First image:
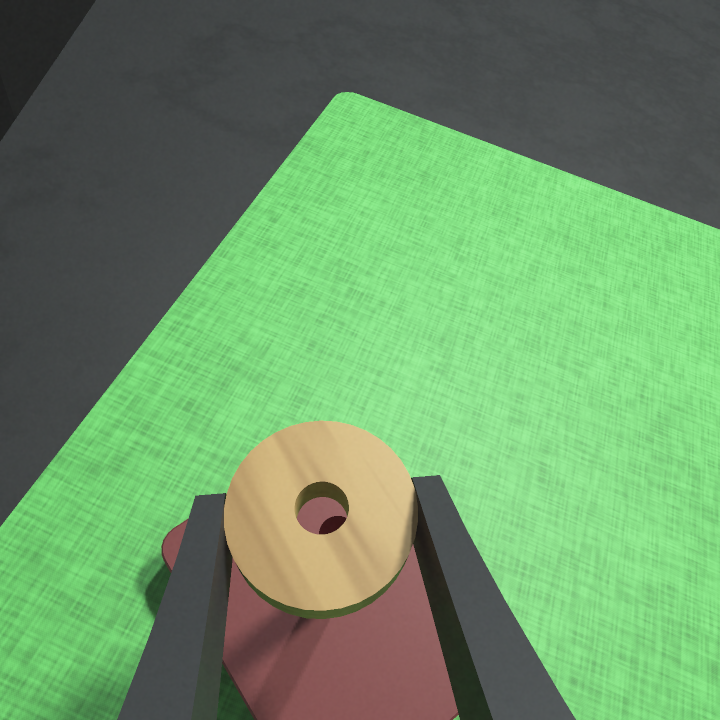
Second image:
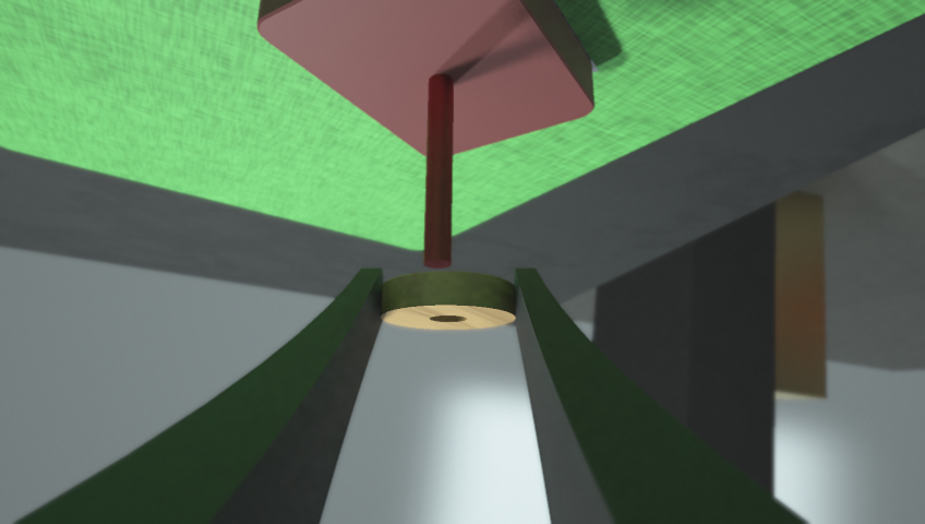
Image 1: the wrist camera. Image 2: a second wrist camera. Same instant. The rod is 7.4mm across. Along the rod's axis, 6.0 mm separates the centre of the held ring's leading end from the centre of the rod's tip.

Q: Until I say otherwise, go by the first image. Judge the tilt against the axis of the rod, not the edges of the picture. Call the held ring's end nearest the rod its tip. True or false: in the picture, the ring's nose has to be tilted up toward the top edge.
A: True
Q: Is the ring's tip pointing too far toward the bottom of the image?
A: Yes
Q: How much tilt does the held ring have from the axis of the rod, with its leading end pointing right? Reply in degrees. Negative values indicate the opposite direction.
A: 1
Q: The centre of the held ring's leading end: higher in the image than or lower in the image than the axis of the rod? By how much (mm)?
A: 0.9 mm higher
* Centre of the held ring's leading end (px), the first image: (322, 521)
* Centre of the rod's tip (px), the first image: (337, 534)
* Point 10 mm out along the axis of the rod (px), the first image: (338, 520)
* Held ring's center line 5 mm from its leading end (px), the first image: (321, 513)
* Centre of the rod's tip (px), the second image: (437, 264)
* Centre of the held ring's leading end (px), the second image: (448, 287)
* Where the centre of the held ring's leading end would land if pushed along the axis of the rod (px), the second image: (448, 265)
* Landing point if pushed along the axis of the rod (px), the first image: (322, 529)
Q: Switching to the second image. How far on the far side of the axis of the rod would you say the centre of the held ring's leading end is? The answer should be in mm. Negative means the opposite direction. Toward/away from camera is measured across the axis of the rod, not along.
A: 1.0
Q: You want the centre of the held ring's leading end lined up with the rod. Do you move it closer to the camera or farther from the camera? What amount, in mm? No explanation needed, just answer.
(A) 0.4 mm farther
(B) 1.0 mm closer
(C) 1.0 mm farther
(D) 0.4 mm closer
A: B
